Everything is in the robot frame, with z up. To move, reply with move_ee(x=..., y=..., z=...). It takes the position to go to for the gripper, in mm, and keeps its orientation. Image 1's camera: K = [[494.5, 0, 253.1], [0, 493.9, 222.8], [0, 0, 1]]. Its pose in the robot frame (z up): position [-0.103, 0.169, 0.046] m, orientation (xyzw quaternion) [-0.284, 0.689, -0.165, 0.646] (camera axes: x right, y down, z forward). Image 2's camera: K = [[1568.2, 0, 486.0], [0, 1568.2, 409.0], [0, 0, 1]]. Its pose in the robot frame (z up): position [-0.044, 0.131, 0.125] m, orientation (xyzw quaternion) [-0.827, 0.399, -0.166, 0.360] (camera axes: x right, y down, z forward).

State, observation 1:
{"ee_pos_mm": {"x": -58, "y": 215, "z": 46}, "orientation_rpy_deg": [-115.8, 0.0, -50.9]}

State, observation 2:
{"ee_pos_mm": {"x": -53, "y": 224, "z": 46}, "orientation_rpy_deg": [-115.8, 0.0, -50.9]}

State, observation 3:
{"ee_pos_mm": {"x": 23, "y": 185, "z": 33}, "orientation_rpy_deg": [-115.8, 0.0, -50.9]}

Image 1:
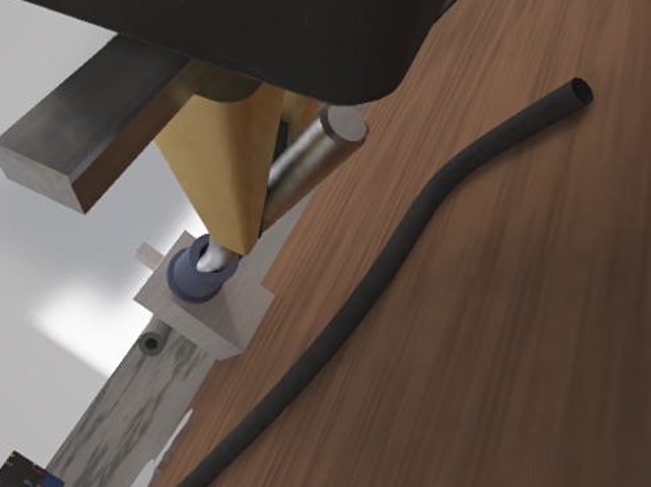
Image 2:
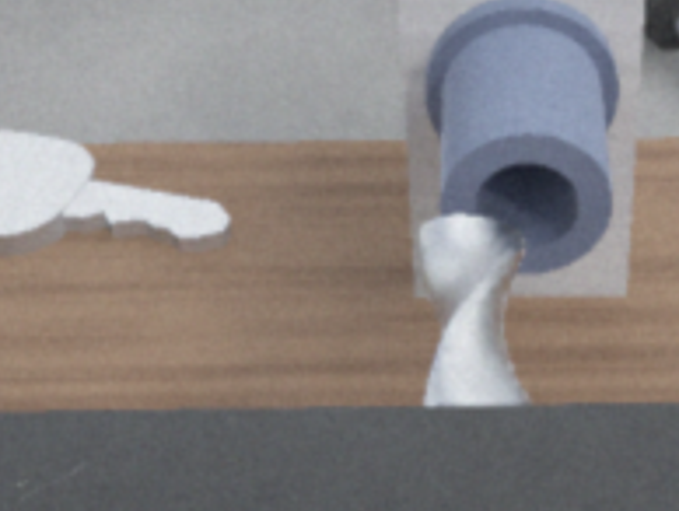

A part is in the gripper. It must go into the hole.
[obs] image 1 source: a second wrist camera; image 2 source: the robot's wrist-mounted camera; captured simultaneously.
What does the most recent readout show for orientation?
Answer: [-115.8, 0.0, -50.9]
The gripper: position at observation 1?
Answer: {"x": -58, "y": 215, "z": 46}
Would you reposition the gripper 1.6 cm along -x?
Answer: move_ee(x=7, y=185, z=33)
